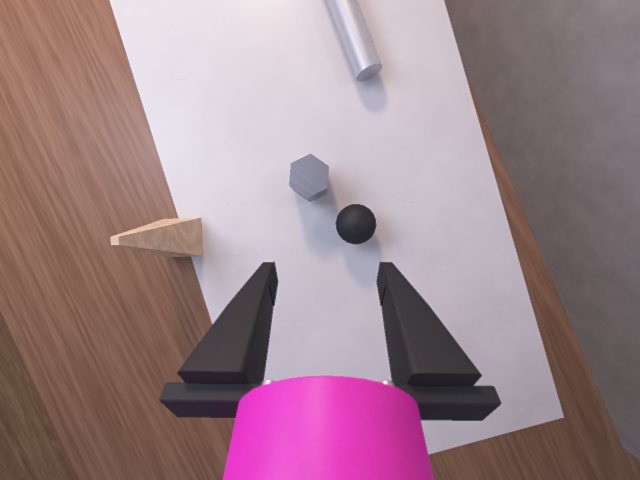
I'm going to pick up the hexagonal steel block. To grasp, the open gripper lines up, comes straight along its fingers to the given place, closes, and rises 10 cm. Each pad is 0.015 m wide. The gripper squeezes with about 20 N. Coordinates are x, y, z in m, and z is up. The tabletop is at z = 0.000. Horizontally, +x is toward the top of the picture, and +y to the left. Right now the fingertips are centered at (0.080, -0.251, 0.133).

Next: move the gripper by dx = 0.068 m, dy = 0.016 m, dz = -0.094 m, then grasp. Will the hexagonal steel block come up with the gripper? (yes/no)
yes

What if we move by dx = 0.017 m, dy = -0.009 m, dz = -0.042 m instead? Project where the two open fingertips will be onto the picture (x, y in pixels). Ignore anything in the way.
(301, 236) and (379, 236)

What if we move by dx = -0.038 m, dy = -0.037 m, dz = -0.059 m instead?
(342, 313) and (414, 313)
